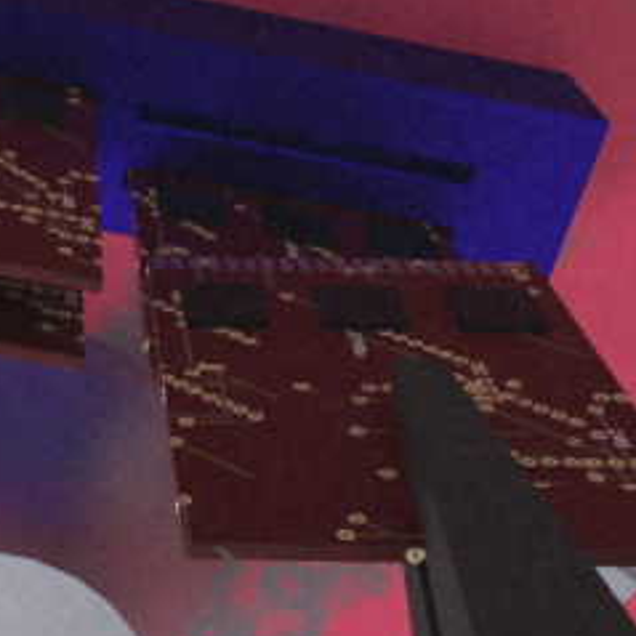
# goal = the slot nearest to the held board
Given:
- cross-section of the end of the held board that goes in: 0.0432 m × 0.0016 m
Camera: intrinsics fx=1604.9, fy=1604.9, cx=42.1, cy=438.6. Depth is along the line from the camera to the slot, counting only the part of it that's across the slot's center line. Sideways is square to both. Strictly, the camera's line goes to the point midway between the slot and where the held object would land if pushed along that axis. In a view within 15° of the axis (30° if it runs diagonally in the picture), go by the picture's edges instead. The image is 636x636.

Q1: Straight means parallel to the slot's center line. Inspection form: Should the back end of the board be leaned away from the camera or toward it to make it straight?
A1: The back end should be leaned 2.2° away from the camera.

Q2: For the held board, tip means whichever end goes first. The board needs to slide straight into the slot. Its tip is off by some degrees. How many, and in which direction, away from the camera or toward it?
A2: 2.2 degrees, away from the camera.

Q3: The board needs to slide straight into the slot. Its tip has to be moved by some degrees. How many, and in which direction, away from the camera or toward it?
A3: 2.2 degrees, toward the camera.

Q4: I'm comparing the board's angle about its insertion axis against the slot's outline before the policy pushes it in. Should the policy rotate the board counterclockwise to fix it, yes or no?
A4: No.

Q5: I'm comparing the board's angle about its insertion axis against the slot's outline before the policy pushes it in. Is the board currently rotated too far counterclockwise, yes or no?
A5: Yes.

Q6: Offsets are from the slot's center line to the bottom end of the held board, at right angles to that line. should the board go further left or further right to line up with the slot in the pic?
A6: further right

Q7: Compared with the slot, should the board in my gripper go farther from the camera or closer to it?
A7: It should go closer to the camera.

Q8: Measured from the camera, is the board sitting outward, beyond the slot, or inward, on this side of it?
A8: Outward

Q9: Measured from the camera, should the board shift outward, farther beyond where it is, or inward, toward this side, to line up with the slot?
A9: Inward
